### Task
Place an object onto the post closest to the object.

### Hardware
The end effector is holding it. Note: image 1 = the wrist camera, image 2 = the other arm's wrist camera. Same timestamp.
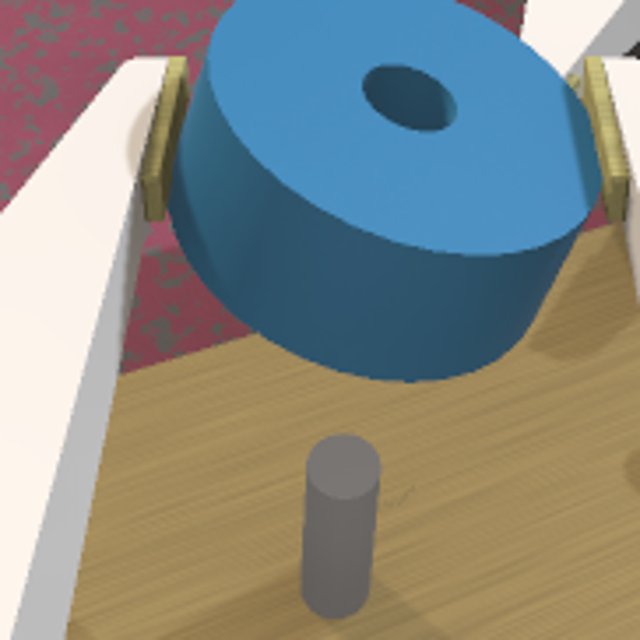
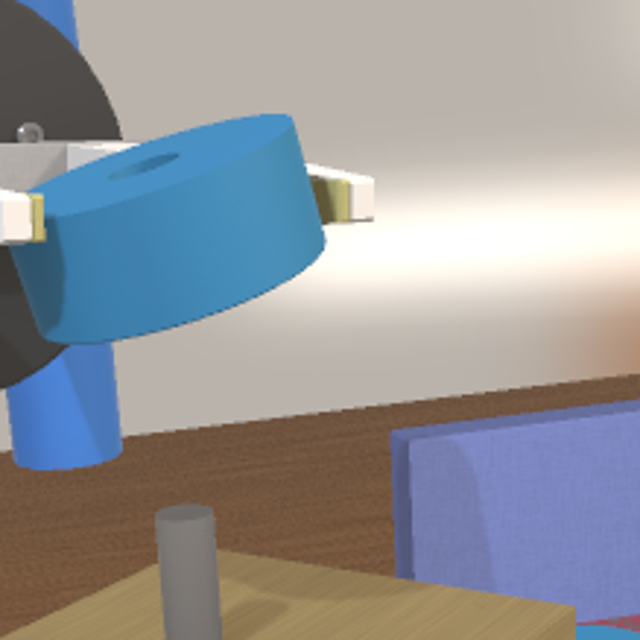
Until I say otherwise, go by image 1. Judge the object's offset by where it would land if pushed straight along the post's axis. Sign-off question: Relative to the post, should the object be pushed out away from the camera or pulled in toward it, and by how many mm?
In toward the camera, 3.8 mm
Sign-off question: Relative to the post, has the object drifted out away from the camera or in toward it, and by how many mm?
Out away from the camera, 3.8 mm
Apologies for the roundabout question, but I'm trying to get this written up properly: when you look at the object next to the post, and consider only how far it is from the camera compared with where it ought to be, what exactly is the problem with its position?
It's too far from the camera
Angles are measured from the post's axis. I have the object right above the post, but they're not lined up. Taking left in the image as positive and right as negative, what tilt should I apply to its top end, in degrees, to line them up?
14°
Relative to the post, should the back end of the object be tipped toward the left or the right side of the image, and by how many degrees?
Toward the left side, 14 degrees
